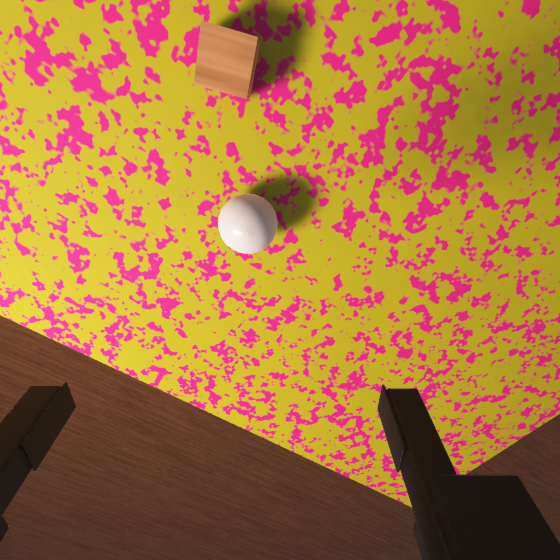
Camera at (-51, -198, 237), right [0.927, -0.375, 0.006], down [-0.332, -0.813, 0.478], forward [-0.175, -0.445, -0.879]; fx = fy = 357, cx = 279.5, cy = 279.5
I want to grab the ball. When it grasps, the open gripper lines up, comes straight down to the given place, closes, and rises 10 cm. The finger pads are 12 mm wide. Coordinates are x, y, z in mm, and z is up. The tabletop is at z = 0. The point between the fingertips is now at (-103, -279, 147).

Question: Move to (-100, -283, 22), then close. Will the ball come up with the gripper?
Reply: No.

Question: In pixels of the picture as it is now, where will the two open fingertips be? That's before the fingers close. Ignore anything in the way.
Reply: (175, 252) and (337, 253)

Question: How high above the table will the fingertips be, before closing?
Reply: 22 mm
